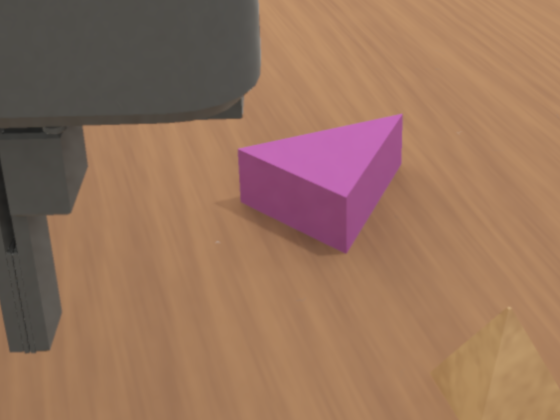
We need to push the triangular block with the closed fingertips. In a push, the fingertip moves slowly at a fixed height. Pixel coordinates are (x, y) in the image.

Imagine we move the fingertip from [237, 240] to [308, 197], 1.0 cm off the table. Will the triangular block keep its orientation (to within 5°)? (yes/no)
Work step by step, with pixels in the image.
In the image, it goes mostly right.
The center of mass is at [330, 178]. Projected to the push's height, it's at [330, 183].
The push's line passes through the center of mass.
Pushing right, through the center of mass, slides it with almost no turn.
Answer: yes
